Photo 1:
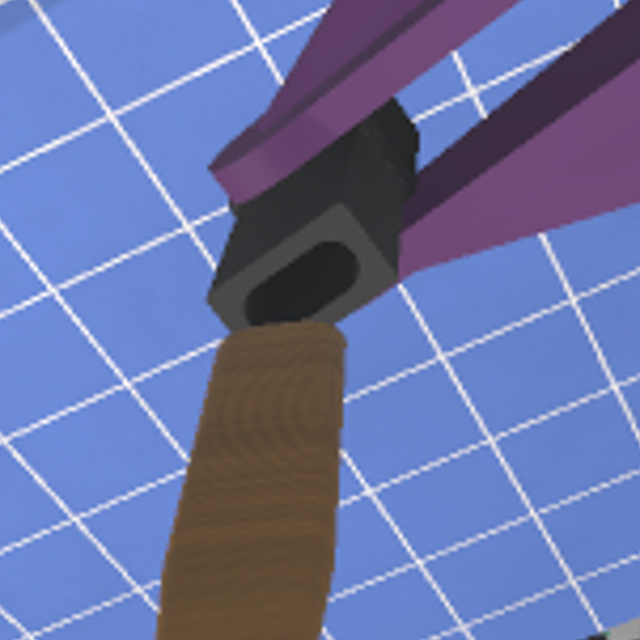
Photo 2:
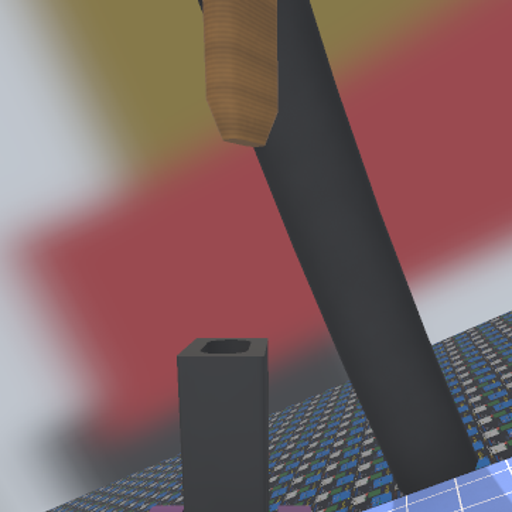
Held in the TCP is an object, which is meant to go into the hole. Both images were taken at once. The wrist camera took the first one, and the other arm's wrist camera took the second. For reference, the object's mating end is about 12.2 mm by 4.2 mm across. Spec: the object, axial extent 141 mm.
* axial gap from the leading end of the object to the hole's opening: 25.0 mm
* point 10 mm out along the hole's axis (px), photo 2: x=225, y=270

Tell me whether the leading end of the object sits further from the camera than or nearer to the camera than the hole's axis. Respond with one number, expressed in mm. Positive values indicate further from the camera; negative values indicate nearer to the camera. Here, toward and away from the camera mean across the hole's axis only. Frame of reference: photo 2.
-2.5
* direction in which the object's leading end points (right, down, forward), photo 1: [0.04, -0.41, 0.91]
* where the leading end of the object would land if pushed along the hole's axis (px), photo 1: x=302, y=255
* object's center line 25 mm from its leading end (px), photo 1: x=268, y=433
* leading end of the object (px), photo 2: x=244, y=143
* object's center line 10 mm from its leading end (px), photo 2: x=242, y=49
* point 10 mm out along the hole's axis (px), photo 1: x=294, y=320
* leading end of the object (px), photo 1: x=283, y=335

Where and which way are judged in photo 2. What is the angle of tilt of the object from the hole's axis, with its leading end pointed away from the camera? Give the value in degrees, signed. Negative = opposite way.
2

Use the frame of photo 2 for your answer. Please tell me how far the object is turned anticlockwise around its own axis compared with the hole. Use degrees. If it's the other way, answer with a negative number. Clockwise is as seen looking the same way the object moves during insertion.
-29
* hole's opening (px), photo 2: x=226, y=346
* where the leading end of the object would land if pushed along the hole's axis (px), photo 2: x=247, y=348
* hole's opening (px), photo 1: x=301, y=289

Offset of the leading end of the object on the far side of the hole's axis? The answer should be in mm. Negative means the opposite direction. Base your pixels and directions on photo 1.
-3.7

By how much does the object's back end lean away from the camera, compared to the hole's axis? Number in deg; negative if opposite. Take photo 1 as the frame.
-2
